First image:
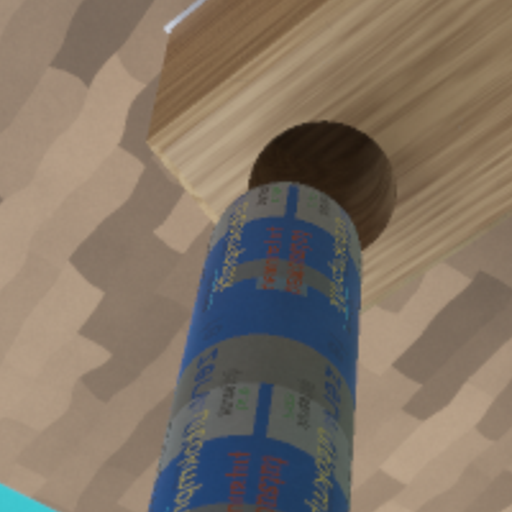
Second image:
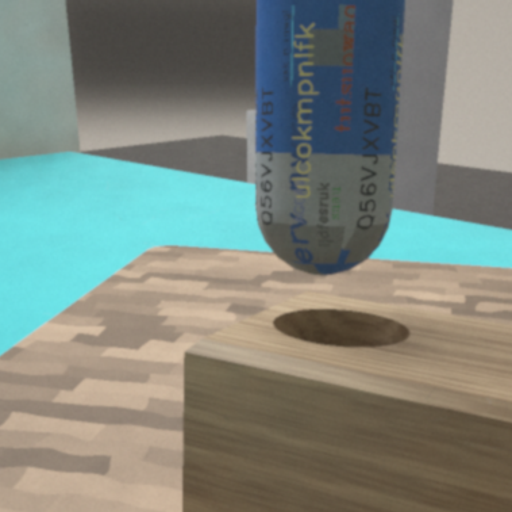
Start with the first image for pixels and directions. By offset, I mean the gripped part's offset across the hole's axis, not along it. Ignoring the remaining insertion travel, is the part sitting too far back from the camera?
Yes.
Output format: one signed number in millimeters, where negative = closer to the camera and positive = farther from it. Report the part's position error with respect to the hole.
1.7
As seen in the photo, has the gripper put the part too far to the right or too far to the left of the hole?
It has put it too far to the left.
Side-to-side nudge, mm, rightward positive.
5.0 mm
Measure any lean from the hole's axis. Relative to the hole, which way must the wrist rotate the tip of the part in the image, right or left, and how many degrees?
Left, 3 degrees
